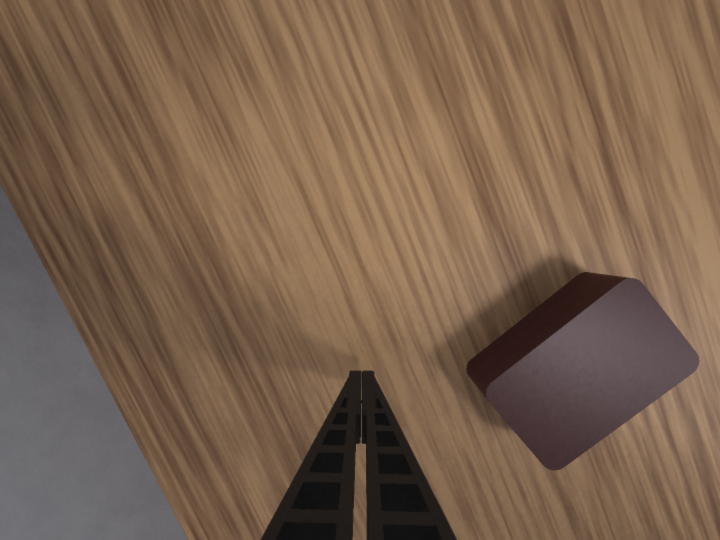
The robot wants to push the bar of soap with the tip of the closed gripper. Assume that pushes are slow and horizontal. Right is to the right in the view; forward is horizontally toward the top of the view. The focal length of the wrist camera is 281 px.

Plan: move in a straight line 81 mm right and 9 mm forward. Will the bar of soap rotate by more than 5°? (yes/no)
no

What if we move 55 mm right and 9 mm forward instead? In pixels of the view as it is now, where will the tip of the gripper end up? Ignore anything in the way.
(480, 365)
